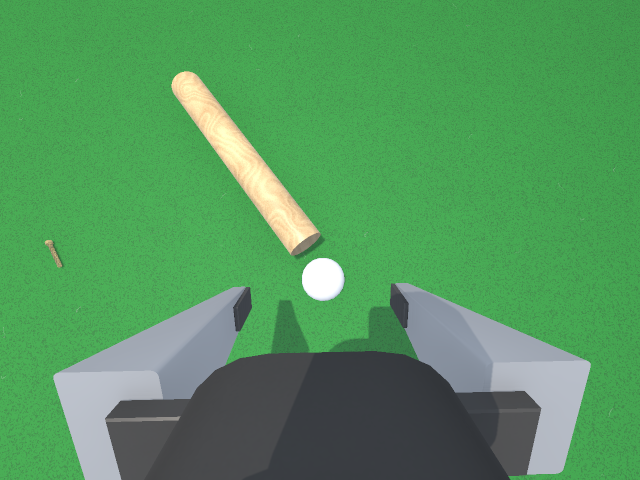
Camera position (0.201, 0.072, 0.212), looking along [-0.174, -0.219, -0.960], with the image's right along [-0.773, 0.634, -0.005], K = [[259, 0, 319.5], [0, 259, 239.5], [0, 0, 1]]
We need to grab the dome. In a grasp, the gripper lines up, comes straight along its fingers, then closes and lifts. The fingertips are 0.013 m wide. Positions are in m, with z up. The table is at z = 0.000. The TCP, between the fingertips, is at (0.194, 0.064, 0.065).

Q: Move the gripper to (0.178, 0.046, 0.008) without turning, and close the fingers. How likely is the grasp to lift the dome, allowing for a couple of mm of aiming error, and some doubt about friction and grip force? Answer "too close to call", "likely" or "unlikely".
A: likely

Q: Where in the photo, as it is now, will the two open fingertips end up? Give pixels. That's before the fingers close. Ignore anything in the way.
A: (273, 271) and (370, 269)

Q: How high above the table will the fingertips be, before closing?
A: 0.008 m
